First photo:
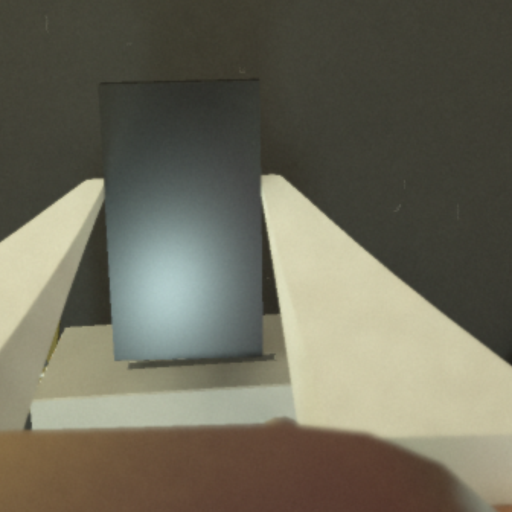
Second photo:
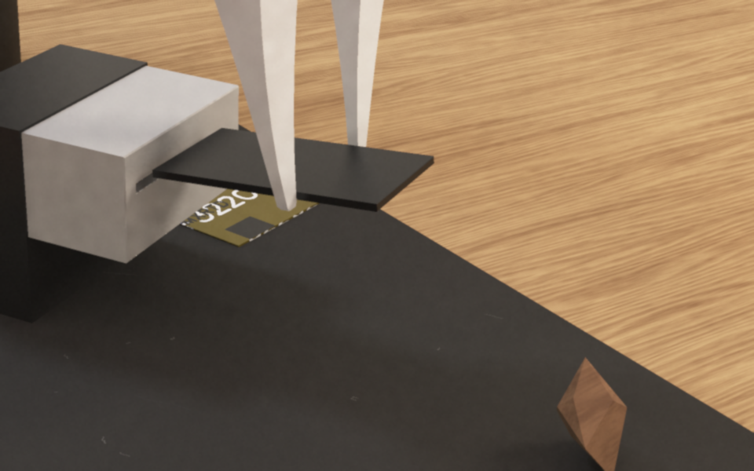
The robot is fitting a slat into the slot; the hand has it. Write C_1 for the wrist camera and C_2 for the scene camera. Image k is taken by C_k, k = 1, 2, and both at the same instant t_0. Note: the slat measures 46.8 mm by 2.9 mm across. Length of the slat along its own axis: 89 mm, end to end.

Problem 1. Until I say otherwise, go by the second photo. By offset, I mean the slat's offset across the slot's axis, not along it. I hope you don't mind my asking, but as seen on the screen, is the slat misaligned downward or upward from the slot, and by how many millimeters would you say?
Upward, 6.3 mm

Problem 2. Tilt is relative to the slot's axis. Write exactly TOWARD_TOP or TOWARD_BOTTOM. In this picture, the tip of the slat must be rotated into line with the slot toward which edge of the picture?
TOWARD_TOP

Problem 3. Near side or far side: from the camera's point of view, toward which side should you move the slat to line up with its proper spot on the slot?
Near side

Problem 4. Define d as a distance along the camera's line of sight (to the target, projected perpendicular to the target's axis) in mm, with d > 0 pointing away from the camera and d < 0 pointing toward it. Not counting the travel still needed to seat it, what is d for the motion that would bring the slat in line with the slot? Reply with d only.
-0.9

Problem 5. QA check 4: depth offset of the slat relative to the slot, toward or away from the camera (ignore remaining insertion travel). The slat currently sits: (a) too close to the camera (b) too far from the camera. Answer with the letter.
b

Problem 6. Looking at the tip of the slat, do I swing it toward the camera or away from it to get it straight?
Toward

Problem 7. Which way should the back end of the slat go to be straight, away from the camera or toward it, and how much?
Away from the camera, 5 degrees.
